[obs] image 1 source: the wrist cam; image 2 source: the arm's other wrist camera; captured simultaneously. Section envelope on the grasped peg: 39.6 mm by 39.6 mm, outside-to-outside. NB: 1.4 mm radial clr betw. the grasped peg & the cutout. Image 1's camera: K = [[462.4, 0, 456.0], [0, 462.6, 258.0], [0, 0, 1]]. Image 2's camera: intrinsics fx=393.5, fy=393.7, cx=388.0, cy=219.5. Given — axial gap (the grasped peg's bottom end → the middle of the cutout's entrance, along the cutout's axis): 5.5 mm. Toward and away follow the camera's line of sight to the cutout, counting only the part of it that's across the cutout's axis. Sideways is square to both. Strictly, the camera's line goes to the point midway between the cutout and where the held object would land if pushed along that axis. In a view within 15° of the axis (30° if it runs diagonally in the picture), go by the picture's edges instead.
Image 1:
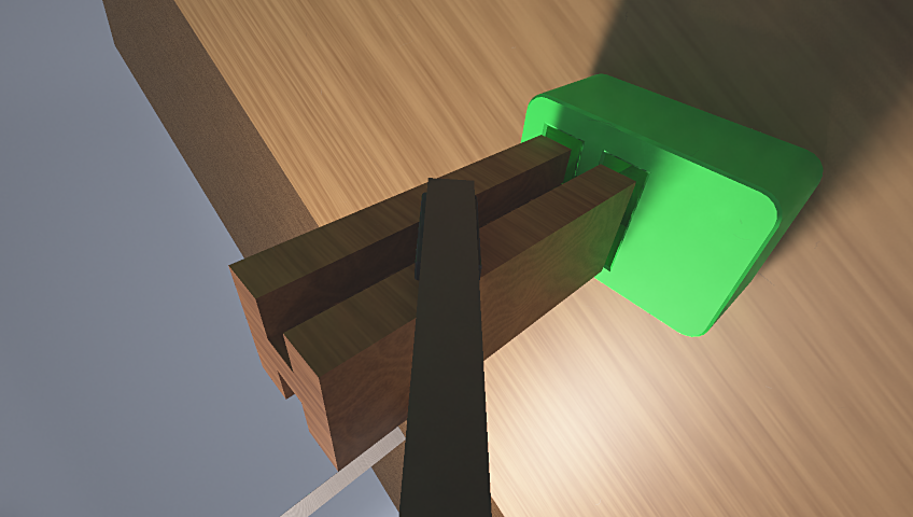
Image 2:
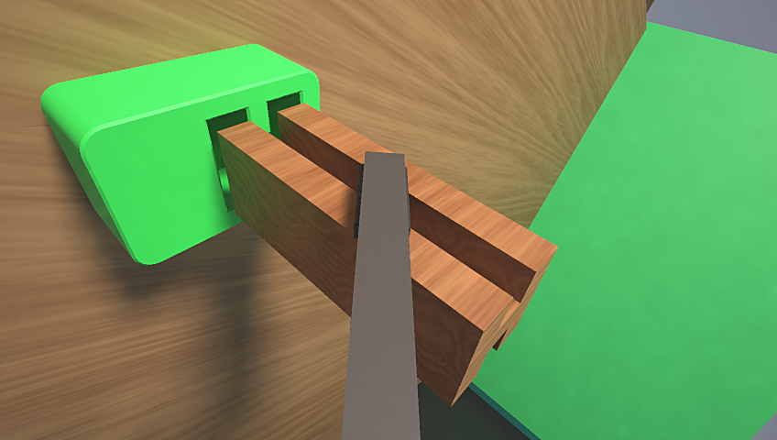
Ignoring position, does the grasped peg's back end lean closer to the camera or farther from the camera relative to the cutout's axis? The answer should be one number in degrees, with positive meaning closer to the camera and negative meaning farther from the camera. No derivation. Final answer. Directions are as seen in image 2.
0
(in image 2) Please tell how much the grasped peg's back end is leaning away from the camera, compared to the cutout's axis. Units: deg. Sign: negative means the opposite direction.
0
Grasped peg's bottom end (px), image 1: [572, 204]
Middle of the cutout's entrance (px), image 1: [578, 198]
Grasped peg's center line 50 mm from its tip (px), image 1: [477, 259]
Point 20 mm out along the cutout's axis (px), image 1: [545, 217]
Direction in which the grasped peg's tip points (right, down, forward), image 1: [0.73, -0.41, 0.55]
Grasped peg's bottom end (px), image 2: [269, 158]
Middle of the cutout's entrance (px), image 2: [264, 152]
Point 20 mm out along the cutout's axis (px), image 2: [292, 172]
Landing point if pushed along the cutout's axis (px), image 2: [262, 153]
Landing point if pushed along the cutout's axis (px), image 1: [580, 198]
